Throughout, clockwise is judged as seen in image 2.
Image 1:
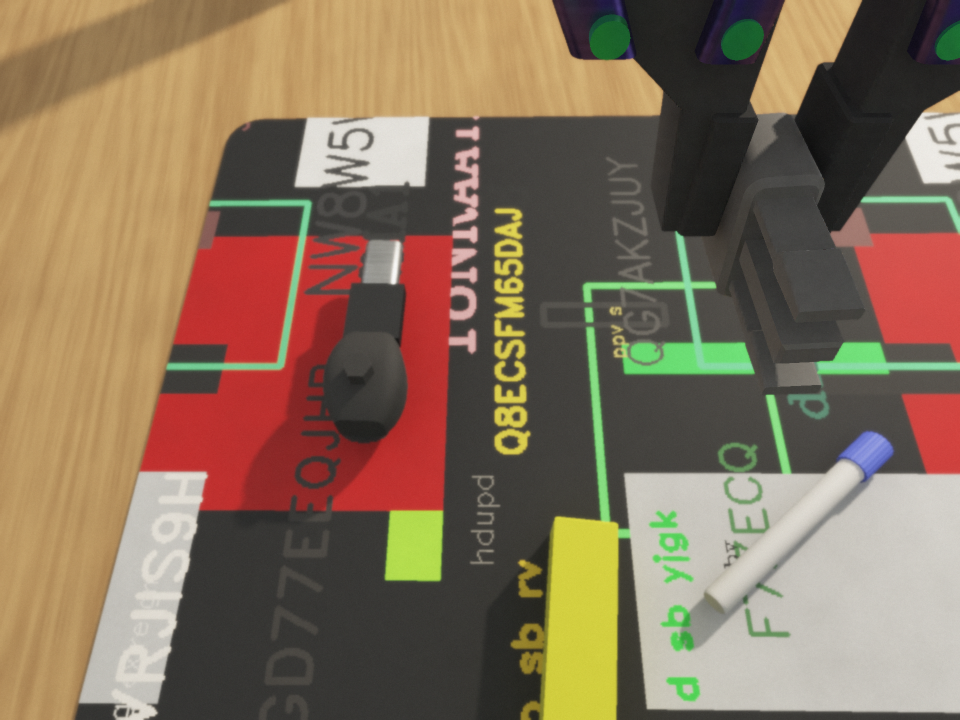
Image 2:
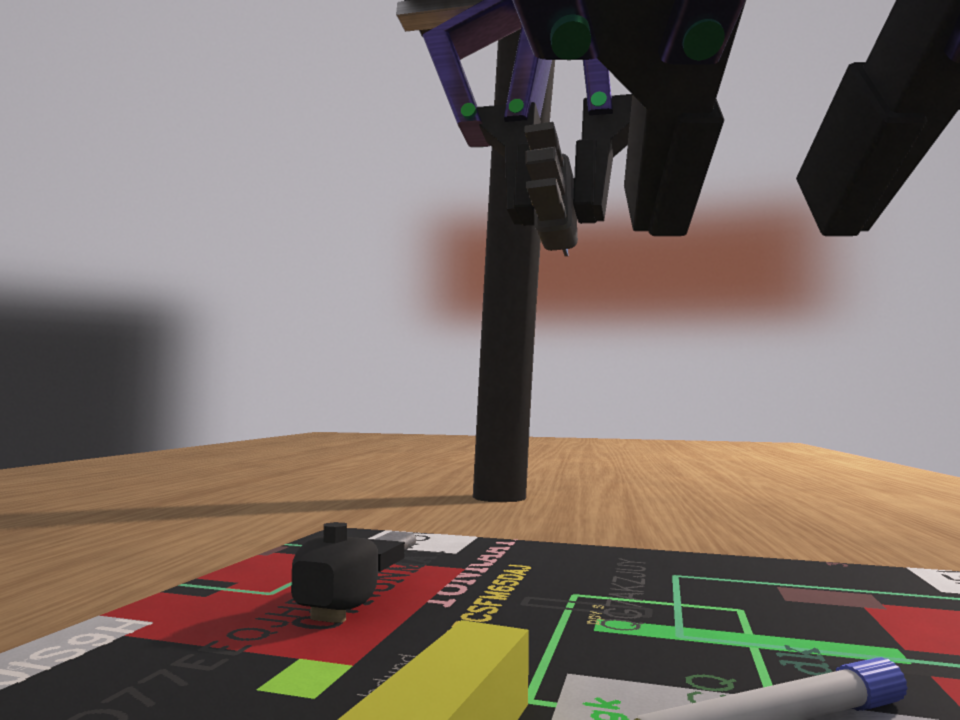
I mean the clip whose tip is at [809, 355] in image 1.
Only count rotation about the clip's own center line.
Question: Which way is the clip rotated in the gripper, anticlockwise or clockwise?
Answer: anticlockwise

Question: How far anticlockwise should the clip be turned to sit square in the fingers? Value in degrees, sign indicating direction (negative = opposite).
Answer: -5

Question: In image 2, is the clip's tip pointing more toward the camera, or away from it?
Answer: toward
